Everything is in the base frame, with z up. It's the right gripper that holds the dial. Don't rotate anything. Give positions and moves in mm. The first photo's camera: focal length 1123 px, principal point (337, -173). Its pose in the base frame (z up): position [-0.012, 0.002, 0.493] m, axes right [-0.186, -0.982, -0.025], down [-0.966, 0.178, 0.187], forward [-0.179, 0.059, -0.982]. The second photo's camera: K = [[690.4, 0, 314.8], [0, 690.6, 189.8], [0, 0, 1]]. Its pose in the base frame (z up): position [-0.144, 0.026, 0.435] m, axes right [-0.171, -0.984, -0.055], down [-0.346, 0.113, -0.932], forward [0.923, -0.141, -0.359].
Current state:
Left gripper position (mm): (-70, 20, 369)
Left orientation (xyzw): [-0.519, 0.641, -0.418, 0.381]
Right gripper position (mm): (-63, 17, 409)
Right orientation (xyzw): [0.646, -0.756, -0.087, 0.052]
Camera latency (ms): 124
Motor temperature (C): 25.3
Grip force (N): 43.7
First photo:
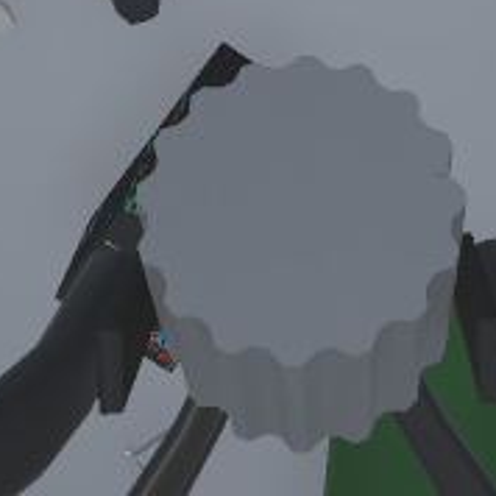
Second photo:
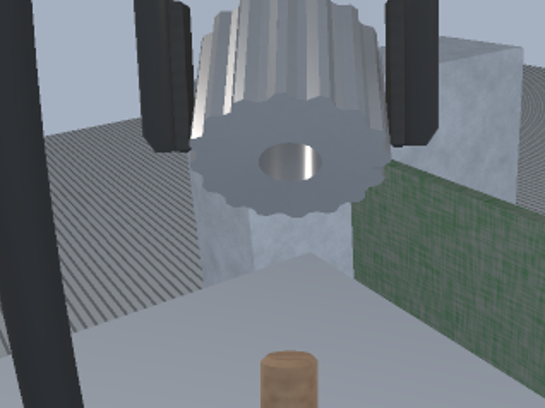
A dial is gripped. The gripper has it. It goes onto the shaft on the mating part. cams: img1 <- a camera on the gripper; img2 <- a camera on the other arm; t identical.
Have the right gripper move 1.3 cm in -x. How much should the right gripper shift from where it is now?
(-13, 0, 0)
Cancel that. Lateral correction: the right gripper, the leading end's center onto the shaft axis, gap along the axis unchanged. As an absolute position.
(-57, 16, 407)
